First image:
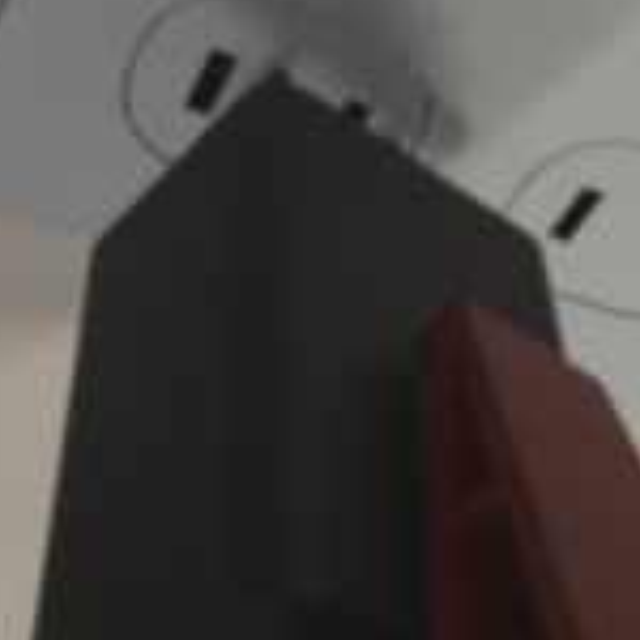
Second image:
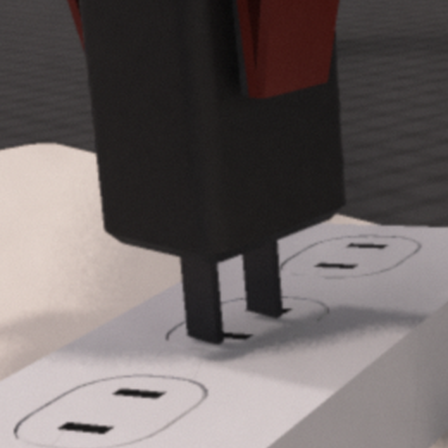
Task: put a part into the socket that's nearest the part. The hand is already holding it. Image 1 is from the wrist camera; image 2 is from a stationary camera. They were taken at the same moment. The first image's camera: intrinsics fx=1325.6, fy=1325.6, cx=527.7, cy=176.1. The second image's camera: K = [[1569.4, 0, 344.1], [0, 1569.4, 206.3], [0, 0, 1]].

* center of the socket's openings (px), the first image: (278, 107)
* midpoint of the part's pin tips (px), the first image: (318, 125)
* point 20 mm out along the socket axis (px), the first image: (265, 266)
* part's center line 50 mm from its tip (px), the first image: (338, 622)
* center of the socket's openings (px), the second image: (248, 322)
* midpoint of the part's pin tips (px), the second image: (236, 327)
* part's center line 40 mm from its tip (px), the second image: (213, 65)
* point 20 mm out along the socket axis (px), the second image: (235, 195)
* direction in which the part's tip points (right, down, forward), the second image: [0.06, 0.96, 0.29]
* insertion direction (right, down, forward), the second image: [0.08, 0.97, 0.23]
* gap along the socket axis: 0.5 mm
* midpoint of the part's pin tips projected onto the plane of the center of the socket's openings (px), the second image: (236, 330)
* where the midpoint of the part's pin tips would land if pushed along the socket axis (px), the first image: (318, 122)
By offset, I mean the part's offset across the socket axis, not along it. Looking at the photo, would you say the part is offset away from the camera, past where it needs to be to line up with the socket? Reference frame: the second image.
No
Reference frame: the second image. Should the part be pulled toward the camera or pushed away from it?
pushed
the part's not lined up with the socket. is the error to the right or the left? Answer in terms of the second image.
to the left
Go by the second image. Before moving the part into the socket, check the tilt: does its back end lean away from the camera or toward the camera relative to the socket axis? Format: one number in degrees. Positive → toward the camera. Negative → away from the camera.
+3
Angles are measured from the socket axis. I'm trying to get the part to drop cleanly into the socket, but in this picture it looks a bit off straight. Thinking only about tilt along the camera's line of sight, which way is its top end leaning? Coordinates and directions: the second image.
Toward the camera
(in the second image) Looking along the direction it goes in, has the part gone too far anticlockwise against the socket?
No
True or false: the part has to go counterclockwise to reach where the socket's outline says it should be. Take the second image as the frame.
True.
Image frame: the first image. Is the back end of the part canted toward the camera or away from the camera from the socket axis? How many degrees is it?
toward, 1 deg
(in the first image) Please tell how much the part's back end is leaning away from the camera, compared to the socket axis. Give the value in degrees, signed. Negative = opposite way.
-1
